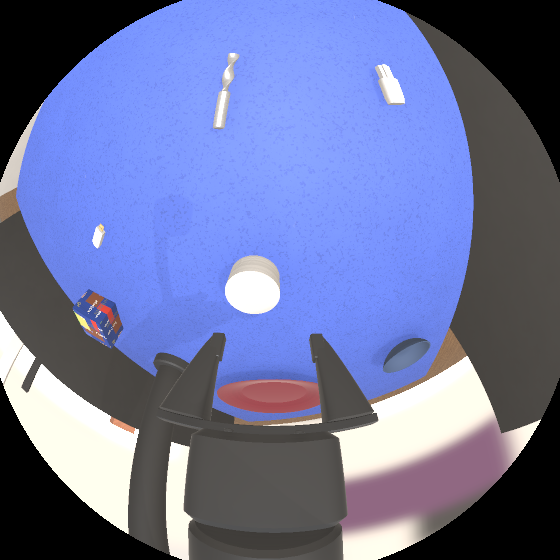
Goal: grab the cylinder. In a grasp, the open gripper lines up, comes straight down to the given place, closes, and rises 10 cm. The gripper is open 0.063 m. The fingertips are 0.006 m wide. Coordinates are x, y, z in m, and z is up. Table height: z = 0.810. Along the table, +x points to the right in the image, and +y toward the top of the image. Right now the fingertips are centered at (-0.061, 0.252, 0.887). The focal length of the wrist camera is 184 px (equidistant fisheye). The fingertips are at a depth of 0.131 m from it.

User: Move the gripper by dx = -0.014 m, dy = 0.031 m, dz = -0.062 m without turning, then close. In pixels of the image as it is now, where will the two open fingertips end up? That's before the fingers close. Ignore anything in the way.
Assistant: (218, 259) and (287, 259)

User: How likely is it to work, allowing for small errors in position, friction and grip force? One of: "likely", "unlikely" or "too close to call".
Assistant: unlikely

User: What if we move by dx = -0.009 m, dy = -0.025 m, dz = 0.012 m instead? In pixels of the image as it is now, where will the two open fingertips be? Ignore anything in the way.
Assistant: (219, 365) and (296, 367)

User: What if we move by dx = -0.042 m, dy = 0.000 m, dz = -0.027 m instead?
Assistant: (187, 309) and (255, 312)

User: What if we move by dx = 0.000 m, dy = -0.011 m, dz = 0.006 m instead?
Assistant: (227, 350) and (308, 351)
